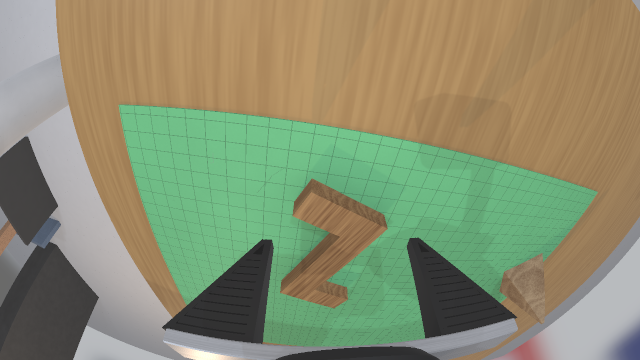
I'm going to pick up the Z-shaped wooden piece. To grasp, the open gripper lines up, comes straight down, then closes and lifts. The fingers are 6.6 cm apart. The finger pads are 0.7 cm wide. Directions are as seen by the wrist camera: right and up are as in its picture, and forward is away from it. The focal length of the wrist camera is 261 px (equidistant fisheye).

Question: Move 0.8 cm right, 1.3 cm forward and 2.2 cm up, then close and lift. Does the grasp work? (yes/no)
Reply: no

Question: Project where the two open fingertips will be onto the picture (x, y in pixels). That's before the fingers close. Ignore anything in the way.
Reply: [292, 197] and [416, 196]

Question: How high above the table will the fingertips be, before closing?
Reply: 0.5 cm

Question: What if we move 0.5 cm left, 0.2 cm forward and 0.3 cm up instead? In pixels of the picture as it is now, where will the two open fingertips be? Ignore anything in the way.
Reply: [264, 237] and [398, 236]
